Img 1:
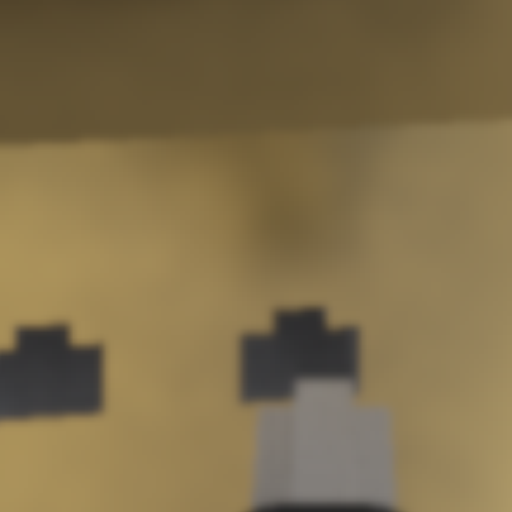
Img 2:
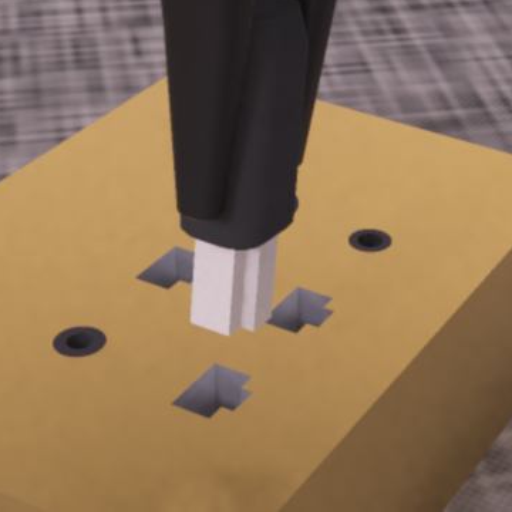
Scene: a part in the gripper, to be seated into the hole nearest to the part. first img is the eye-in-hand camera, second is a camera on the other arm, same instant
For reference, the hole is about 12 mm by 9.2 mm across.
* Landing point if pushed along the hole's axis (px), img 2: (232, 399)
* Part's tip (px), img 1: (323, 442)
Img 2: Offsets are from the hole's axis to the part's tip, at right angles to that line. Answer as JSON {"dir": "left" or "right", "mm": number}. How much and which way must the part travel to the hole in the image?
{"dir": "left", "mm": 3.0}
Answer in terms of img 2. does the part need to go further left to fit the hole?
yes
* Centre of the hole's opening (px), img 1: (300, 364)
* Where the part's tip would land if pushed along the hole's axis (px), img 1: (305, 324)
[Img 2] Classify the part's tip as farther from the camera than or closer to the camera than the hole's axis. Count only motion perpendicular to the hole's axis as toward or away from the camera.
Closer
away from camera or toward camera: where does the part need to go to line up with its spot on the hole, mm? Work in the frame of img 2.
away from camera, 2.6 mm
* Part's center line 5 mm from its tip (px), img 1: (323, 485)
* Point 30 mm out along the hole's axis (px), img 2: (208, 225)
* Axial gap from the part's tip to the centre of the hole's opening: 15.9 mm
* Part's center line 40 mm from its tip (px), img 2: (248, 65)
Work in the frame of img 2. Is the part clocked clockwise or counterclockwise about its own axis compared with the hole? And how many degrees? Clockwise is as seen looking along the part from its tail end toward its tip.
0°
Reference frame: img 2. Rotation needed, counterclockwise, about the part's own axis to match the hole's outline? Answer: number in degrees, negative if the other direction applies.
0
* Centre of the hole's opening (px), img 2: (212, 390)
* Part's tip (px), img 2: (230, 314)
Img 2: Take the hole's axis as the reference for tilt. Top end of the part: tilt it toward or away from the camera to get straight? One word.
toward
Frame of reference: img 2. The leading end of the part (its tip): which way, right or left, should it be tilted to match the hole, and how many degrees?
Right, 4°
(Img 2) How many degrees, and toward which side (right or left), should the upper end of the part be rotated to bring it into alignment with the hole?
4° to the left
